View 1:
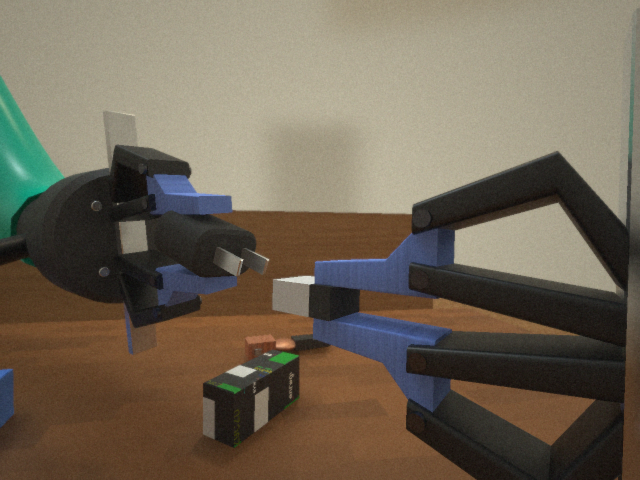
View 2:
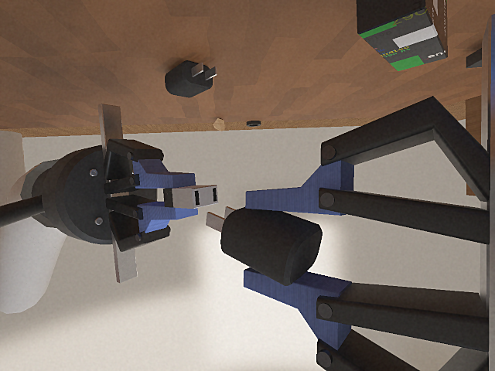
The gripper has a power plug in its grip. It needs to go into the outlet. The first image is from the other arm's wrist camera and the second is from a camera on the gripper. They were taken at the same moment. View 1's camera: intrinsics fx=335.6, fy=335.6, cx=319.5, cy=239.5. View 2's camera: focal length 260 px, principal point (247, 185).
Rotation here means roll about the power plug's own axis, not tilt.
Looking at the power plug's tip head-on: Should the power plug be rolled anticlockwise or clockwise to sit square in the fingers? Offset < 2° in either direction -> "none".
anticlockwise

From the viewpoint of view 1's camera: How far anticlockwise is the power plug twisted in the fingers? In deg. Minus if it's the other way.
-9

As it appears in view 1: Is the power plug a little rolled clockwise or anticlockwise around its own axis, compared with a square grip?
clockwise
